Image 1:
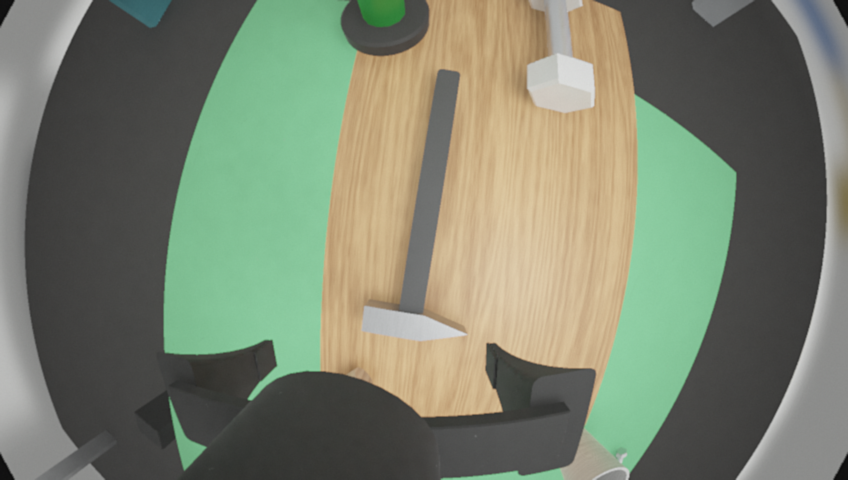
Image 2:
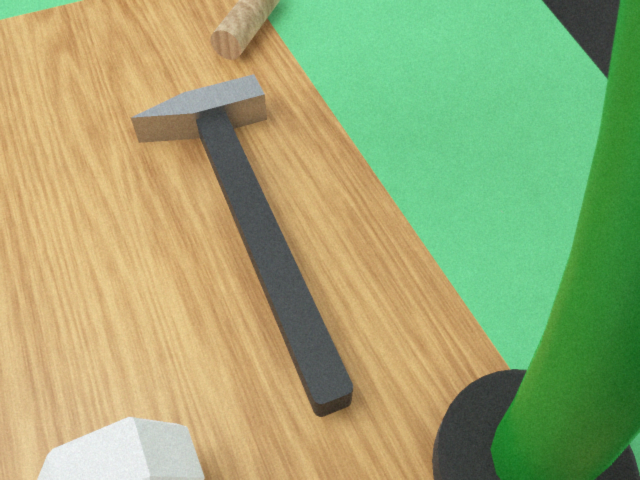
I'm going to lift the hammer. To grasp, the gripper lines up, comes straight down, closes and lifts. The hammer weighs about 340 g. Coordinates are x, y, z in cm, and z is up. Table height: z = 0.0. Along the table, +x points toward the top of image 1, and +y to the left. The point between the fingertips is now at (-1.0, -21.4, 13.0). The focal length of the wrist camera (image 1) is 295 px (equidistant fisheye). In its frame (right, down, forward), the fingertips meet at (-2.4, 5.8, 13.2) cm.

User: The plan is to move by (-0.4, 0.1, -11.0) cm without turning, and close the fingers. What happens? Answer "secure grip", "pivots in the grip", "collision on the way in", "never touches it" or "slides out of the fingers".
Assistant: slides out of the fingers

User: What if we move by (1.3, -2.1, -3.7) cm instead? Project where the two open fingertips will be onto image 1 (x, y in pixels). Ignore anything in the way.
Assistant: (331, 313) and (509, 309)

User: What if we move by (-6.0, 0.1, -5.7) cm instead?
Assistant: (320, 393) and (463, 395)

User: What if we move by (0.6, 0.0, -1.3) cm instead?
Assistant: (284, 333) and (481, 335)

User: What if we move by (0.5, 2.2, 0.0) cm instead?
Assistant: (240, 338) and (439, 348)

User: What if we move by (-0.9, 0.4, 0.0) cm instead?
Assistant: (272, 367) and (476, 373)

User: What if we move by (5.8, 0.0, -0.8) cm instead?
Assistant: (273, 240) and (486, 235)

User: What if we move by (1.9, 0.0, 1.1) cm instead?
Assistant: (259, 325) and (493, 327)

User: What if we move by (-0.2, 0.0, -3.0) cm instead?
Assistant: (297, 336) and (475, 337)
